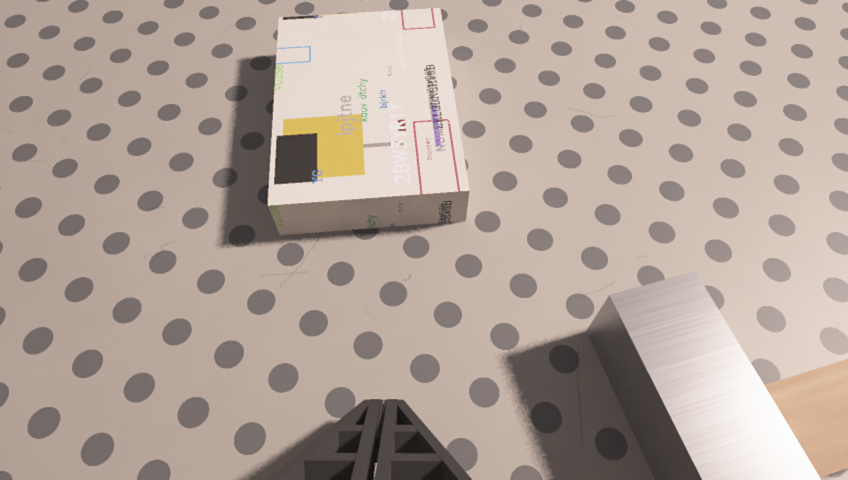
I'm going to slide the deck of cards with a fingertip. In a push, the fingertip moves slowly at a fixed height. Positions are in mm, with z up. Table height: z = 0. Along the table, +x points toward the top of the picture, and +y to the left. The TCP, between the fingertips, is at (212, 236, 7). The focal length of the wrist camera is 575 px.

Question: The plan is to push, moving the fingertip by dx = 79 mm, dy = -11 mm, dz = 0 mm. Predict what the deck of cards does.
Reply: It slides, and turns counterclockwise by about 10° (seen from above).
